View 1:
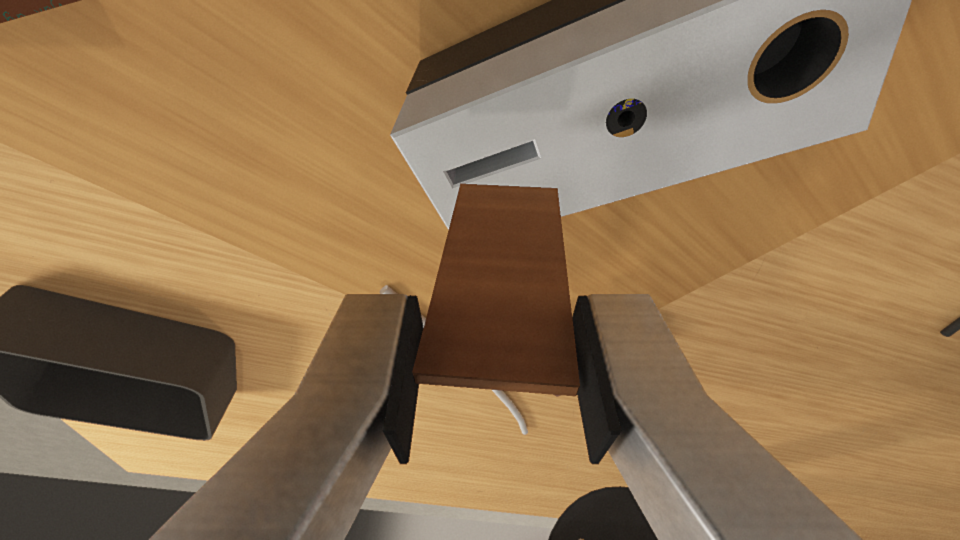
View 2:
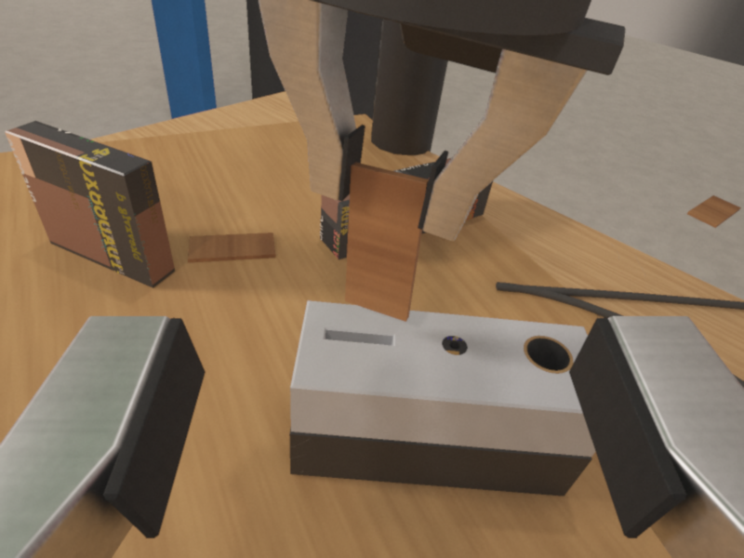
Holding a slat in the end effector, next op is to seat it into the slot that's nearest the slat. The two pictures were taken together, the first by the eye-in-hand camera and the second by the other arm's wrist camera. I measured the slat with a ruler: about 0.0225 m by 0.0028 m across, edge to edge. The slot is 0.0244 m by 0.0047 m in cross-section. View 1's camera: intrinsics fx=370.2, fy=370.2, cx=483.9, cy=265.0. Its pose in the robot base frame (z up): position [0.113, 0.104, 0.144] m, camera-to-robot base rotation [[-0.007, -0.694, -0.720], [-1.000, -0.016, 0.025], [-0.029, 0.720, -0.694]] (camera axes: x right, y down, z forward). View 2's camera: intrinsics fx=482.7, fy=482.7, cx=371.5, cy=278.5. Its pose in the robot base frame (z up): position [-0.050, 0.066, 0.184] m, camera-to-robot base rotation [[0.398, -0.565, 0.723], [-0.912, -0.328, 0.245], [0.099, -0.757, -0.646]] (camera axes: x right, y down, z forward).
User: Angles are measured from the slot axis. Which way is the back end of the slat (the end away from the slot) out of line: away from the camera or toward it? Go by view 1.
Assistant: Toward it
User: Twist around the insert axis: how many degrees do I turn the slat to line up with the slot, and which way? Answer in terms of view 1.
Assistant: 22.1°, counterclockwise
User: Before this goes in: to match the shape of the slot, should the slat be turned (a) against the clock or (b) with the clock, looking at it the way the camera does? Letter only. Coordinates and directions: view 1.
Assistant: a
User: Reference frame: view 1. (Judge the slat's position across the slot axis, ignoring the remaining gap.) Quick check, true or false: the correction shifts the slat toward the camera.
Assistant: False
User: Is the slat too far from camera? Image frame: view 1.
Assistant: No
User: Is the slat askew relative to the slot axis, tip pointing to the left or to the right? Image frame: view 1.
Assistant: Right
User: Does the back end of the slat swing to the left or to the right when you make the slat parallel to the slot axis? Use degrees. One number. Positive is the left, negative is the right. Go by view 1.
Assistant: -3.1
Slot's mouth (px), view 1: (491, 165)
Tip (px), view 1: (508, 190)
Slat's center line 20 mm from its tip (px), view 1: (504, 245)
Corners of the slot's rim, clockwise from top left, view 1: (445, 172), (533, 141), (538, 157), (453, 186)
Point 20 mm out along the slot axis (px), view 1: (489, 211)
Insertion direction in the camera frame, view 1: [0.03, -0.72, 0.69]
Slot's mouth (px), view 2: (359, 336)
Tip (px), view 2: (376, 309)
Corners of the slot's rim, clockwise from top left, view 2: (326, 328), (393, 334), (393, 344), (324, 338)
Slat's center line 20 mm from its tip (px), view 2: (381, 260)
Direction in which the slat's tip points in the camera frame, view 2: [-0.07, 0.80, 0.59]
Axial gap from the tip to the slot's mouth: 14.0 mm
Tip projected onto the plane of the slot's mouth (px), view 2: (372, 337)
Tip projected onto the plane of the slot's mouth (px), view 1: (507, 159)
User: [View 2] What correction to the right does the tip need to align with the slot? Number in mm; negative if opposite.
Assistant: -4.6
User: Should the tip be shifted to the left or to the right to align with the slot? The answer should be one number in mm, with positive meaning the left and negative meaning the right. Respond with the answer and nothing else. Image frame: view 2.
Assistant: 4.6
